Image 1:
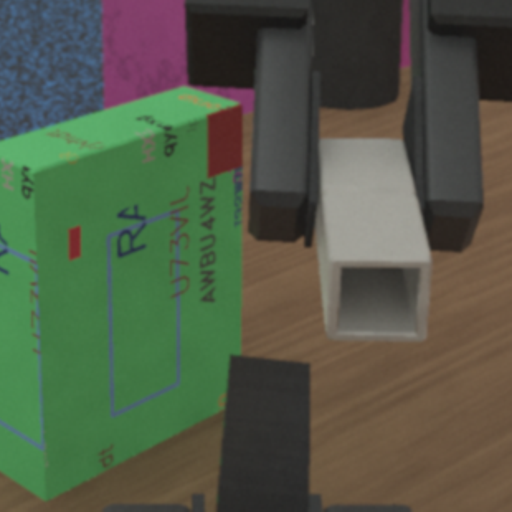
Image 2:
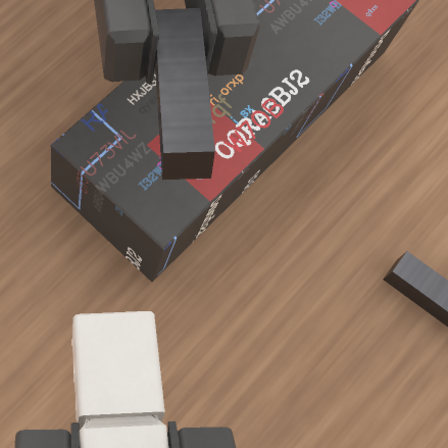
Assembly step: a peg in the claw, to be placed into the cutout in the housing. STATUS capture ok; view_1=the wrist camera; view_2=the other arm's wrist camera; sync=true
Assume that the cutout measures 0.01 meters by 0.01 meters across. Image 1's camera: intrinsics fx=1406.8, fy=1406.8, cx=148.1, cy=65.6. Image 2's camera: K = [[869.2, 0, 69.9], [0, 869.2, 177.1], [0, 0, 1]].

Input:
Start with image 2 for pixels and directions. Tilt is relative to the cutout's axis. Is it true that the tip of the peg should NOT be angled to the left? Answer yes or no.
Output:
yes

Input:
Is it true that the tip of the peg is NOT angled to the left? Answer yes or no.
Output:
no

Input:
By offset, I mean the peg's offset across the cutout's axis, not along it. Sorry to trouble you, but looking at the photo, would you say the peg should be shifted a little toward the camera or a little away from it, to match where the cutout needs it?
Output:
away

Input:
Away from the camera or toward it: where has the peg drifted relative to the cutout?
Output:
Toward it

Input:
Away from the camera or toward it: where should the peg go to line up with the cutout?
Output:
Away from it

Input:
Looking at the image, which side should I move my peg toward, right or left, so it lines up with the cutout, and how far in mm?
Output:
Left, 15.9 mm

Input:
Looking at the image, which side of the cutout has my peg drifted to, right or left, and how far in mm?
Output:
Right, 15.9 mm
